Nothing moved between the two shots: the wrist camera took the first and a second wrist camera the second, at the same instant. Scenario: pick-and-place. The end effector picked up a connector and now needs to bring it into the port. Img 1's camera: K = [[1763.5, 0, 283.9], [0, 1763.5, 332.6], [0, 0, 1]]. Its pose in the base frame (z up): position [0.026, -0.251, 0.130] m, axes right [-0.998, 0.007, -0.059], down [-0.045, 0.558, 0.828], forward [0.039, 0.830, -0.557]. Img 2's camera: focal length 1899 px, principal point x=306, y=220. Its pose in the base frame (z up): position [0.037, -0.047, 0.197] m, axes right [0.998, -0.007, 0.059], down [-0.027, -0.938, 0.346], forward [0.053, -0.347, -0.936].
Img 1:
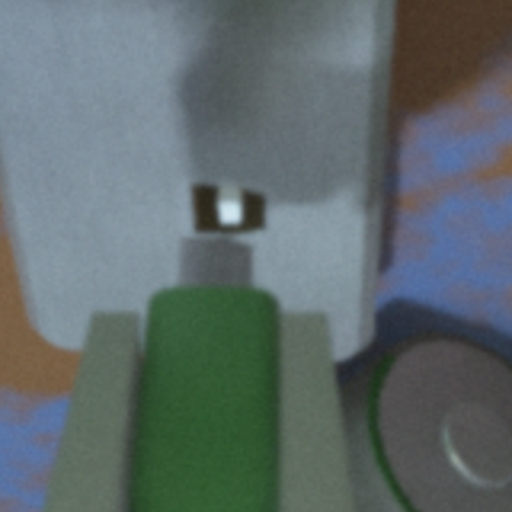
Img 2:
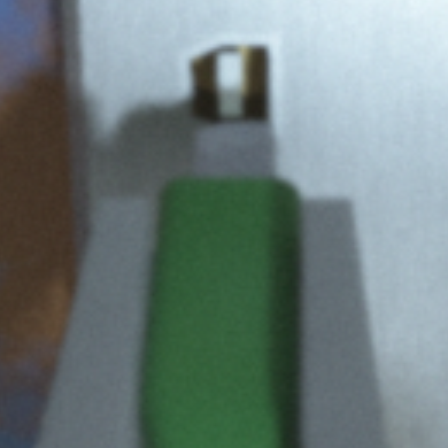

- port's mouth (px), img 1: x=229, y=210
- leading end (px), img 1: x=218, y=266
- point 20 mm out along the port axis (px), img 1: x=214, y=365
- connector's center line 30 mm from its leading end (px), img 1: x=208, y=462
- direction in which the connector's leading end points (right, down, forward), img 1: [0.00, -0.62, 0.79]
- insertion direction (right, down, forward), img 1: [0.06, -0.83, 0.56]
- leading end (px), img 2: x=235, y=154
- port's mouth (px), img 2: x=230, y=86
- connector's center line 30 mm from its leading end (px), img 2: x=225, y=366
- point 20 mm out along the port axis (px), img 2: x=235, y=148
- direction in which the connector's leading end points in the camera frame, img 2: [0.00, -0.62, 0.79]
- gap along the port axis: 0.010 m
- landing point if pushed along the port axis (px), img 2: x=233, y=122
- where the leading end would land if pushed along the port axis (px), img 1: x=226, y=188
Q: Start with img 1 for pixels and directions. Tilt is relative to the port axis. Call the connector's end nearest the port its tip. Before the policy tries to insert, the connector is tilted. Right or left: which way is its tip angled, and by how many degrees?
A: Left, 1.7 degrees
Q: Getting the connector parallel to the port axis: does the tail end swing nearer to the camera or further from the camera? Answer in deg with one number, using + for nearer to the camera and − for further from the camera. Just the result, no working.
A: -18.1
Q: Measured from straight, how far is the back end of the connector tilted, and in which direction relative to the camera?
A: 18.1°, toward the camera
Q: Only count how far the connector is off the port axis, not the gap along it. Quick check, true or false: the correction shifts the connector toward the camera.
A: False
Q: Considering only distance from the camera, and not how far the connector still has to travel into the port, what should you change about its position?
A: Move it farther from the camera
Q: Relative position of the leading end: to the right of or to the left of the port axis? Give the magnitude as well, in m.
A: left, 0.001 m
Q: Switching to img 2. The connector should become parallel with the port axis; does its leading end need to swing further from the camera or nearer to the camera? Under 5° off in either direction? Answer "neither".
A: further
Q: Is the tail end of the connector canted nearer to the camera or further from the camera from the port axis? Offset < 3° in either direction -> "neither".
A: further
